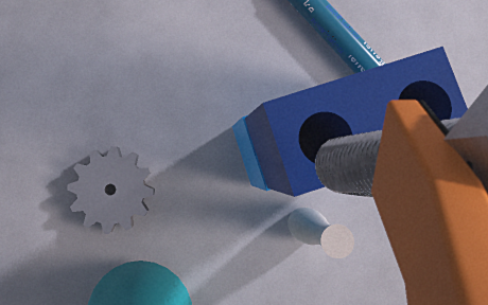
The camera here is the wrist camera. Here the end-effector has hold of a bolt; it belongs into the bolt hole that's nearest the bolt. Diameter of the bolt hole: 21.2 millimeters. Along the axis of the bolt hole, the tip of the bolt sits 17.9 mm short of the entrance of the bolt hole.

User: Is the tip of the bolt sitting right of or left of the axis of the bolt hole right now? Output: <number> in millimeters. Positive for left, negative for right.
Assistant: -0.5

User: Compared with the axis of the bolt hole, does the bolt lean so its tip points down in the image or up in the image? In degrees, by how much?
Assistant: 0°

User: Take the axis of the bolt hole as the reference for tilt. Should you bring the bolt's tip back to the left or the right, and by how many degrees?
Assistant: The right, 5°

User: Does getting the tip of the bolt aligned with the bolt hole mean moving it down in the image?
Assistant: no
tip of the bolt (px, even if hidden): (341, 165)
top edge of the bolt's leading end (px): (339, 139)
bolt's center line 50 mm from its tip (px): (410, 164)
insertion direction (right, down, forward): [0.00, 0.15, 0.99]
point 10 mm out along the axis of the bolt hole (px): (332, 137)
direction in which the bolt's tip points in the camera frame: [-0.09, 0.16, 0.98]
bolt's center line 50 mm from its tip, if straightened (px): (394, 165)
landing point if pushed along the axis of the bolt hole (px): (328, 165)
